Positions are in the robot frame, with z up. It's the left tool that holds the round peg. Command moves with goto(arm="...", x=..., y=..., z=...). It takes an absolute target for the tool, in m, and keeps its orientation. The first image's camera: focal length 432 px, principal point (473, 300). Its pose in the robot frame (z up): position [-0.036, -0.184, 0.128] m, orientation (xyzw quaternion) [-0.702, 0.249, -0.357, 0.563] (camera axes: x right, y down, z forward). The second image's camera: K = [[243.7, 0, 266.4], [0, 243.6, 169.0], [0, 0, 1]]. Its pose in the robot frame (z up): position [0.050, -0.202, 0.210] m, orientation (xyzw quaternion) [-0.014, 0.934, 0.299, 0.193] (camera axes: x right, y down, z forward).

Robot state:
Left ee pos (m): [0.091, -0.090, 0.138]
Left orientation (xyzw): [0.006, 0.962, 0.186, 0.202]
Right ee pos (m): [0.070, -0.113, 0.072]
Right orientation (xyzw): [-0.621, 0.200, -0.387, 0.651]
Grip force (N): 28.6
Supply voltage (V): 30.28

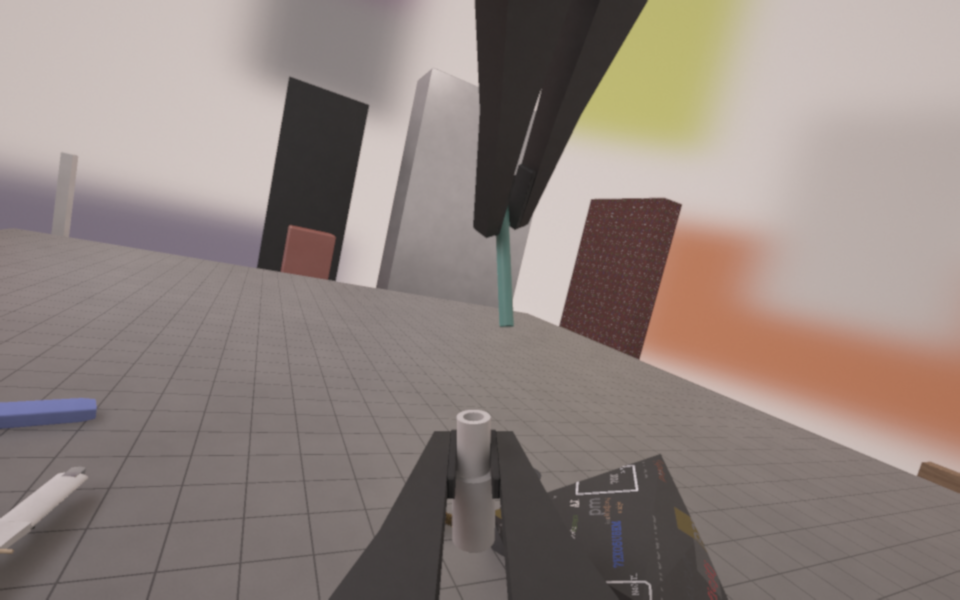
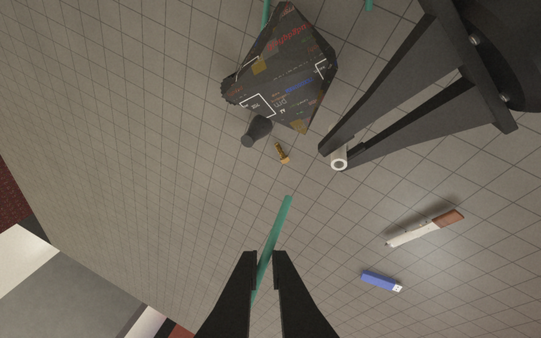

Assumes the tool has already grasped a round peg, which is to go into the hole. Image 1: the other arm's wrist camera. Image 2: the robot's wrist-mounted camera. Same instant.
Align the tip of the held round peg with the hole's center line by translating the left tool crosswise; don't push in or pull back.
goto(arm="left", x=0.063, y=-0.099, z=0.134)
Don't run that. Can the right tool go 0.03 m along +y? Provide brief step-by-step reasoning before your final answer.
Now at [0.070, -0.113, 0.072]
Move by [0.000, 0.030, 0.000]
x: 0.070 + 0.000 = 0.070
y: -0.113 + 0.030 = -0.083
z: 0.072 + 0.000 = 0.072
So: goto(arm="right", x=0.070, y=-0.083, z=0.072)
